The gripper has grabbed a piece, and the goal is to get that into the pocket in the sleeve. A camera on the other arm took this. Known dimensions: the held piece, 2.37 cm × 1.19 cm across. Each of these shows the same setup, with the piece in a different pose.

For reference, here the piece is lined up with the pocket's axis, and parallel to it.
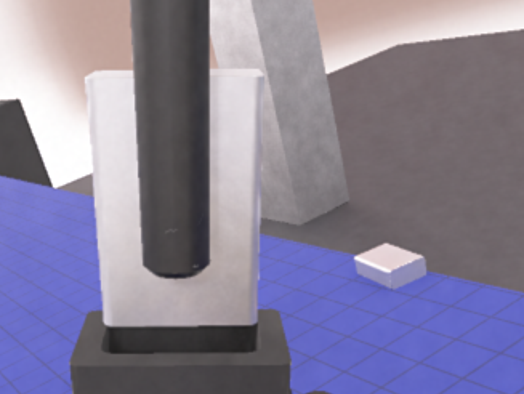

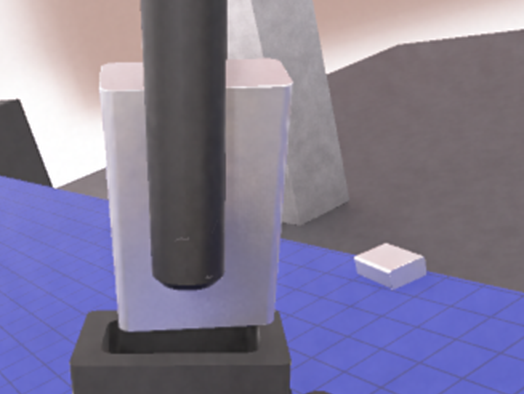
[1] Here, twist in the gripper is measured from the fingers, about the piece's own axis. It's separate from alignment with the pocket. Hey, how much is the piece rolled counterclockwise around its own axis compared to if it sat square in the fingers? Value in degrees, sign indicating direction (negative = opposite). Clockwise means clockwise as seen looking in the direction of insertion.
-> 7
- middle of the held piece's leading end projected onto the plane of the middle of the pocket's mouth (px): [195, 337]
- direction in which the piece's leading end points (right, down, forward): [0.01, 0.79, 0.62]

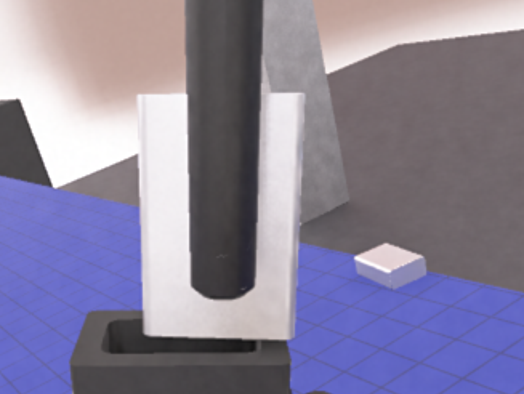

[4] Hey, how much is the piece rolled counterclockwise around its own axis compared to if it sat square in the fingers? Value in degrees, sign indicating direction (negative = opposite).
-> -6
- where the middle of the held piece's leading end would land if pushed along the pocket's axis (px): [220, 333]
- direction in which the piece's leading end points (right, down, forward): [0.01, 0.95, 0.32]

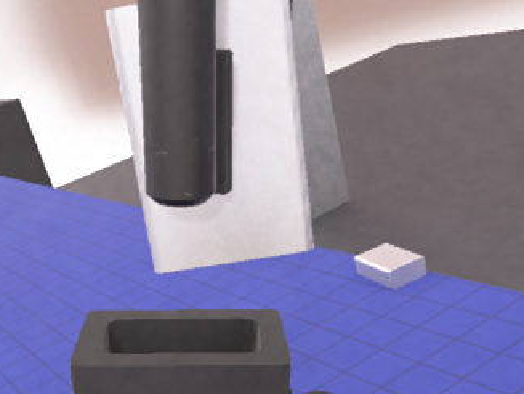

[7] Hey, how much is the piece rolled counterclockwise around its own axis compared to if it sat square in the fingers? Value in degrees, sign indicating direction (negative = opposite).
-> 22
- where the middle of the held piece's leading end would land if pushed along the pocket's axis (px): [232, 335]
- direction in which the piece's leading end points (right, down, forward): [0.16, 0.91, 0.38]

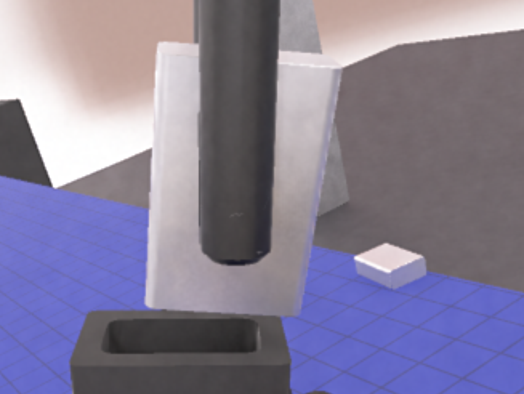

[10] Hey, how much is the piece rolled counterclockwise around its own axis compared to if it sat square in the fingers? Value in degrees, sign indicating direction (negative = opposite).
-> 0
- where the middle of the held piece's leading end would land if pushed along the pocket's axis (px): [221, 335]
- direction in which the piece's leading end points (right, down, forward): [-0.07, 0.86, 0.51]

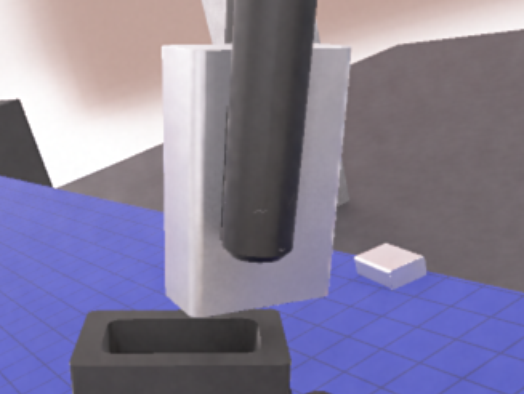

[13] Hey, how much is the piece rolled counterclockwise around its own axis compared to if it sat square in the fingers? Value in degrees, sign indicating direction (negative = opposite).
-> 25
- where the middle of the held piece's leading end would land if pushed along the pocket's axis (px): [245, 337]
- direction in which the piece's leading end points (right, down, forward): [0.00, 0.89, 0.45]

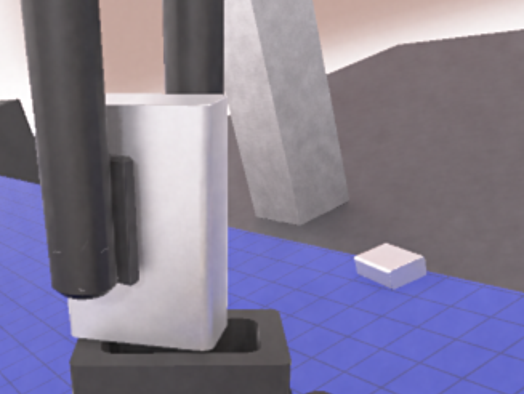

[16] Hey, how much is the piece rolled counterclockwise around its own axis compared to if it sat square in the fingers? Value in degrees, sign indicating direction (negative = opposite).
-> 17
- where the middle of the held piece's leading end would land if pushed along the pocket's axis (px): [150, 333]
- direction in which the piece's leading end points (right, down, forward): [0.02, 0.89, 0.45]

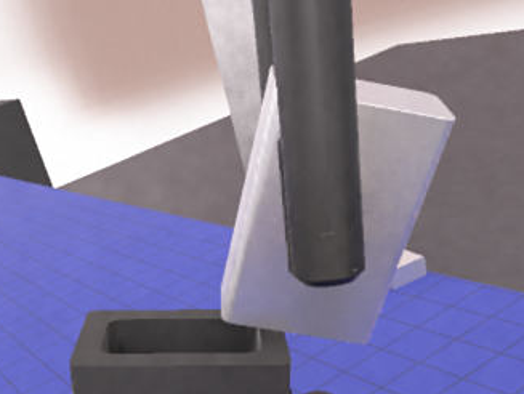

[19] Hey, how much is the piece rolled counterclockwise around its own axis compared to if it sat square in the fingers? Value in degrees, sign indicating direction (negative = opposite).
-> 2
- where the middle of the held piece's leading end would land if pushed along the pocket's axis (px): [292, 331]
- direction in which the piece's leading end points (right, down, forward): [-0.17, 0.79, 0.59]
